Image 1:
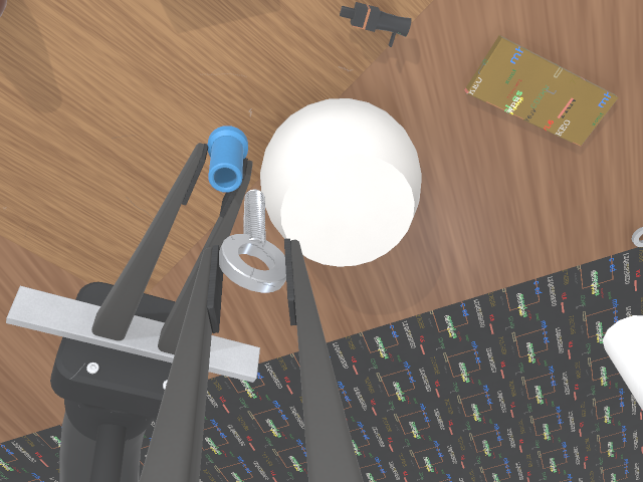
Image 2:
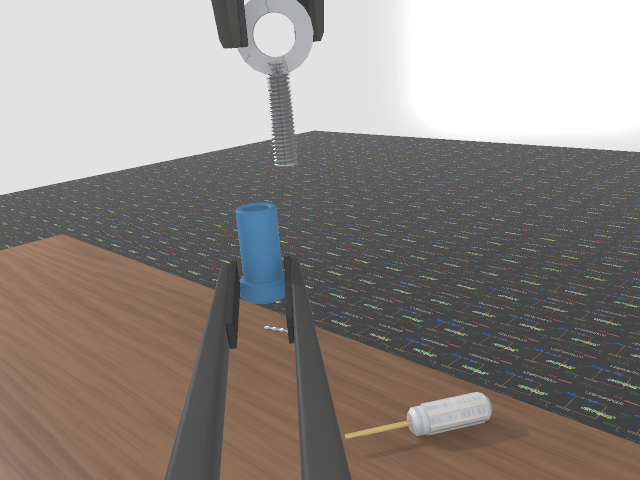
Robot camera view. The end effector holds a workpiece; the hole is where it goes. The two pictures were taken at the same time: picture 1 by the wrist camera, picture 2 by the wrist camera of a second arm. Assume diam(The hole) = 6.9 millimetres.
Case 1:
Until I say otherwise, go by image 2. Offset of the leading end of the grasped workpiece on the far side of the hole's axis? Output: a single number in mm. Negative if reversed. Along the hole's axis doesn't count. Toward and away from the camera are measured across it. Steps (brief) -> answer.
Image 2: tip at (286, 164), hole at (255, 207)
Image 1: tip at (254, 197), hole at (225, 178)
Let g be the gap along the axis, d the offset away from image 2's camera, and s the offset to the right in image 2
s ≈ 8.6 mm
In image 2 it looks 9.9 mm out along the axis: 0.97 g + 0.24 d - 0.01 s = 9.9
In image 1 it looks 4.7 mm out along the axis: 0.5 g - 0.84 d + 0.19 s = 4.7
Solving: g = 9.8 mm, d = 2.2 mm
Answer: 2.2
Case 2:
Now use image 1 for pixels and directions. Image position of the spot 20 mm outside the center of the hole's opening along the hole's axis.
(222, 214)
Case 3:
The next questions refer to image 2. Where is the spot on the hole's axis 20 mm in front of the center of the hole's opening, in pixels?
(247, 127)
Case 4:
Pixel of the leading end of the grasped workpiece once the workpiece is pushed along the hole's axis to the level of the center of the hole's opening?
(289, 202)
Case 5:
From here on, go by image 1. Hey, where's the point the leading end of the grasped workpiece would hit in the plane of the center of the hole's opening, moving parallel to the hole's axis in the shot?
(254, 180)
